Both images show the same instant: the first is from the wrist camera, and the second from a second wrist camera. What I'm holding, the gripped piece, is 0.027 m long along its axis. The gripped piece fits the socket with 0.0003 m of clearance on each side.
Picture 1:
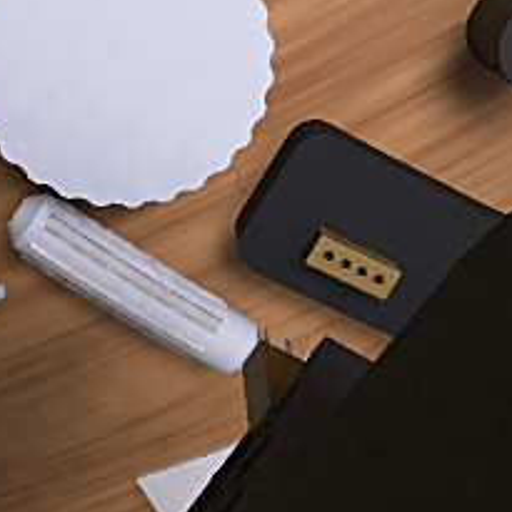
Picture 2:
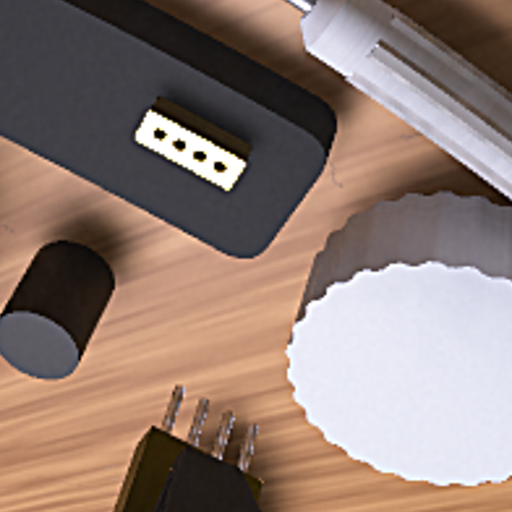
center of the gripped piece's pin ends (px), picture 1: x=296, y=348
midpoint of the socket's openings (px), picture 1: x=353, y=268
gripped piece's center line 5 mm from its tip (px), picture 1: x=299, y=364
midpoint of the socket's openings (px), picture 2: x=189, y=150
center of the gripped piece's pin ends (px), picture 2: x=217, y=407
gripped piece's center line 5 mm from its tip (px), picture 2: x=207, y=438
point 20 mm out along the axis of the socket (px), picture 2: x=150, y=227
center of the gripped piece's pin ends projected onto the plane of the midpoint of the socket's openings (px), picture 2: x=290, y=199
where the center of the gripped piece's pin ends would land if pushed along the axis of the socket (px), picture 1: x=266, y=232
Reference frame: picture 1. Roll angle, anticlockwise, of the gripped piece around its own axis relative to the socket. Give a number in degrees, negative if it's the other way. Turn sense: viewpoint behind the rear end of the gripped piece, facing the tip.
-2
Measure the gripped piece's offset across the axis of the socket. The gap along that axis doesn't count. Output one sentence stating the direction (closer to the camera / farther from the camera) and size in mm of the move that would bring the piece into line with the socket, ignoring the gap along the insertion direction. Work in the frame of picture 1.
Move it 11.8 mm farther from the camera.
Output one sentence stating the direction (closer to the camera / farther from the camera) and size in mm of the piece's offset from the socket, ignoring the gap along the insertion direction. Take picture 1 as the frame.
The piece is 11.8 mm closer to the camera.
